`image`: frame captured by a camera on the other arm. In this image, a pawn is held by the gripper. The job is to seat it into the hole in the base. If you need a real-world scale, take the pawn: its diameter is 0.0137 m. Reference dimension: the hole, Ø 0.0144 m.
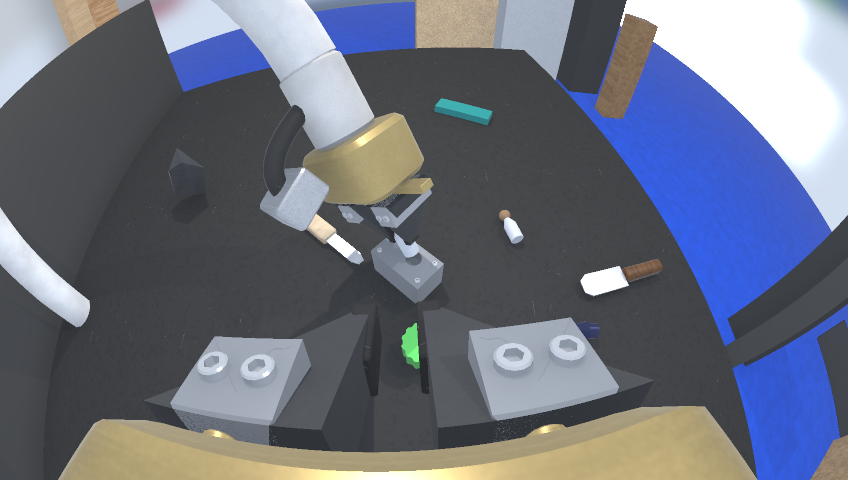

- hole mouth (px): [413, 258]
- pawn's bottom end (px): [411, 252]
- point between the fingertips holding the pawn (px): [404, 239]
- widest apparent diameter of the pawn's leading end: 15 px
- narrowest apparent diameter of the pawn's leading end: 8 px
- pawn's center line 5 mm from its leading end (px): [409, 247]
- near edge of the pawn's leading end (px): [410, 257]
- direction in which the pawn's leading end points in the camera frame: [0.41, 0.76, 0.50]
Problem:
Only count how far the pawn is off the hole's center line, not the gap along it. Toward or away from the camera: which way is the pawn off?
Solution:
Away from the camera
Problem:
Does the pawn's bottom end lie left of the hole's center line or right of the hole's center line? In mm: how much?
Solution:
1.2 mm left
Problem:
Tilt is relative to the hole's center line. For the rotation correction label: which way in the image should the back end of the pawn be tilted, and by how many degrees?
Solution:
Right, 23.7°
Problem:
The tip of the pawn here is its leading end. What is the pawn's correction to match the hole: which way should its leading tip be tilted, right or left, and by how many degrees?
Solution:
Left, 23.7 degrees
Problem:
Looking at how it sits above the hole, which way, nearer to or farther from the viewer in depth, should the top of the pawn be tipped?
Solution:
Toward the viewer
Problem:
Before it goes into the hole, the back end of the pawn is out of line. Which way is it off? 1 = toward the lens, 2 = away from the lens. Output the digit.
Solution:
2
